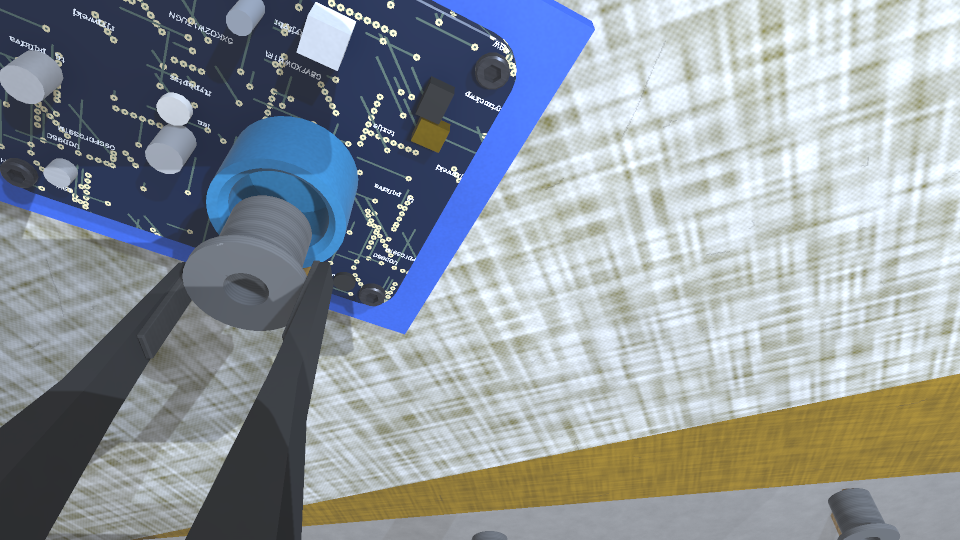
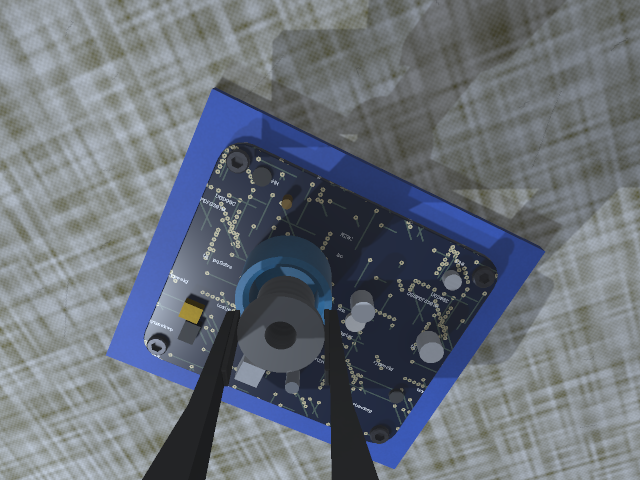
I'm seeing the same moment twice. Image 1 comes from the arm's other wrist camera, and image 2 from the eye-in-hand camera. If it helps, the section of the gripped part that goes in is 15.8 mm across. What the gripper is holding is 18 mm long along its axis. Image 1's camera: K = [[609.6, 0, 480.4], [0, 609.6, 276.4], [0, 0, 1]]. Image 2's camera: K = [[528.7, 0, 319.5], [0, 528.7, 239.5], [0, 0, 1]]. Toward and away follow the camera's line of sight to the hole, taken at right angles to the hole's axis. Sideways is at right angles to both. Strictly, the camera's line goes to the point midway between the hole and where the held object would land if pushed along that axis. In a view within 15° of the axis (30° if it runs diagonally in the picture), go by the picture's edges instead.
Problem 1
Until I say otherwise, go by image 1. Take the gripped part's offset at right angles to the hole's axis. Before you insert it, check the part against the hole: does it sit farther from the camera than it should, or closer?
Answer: Farther
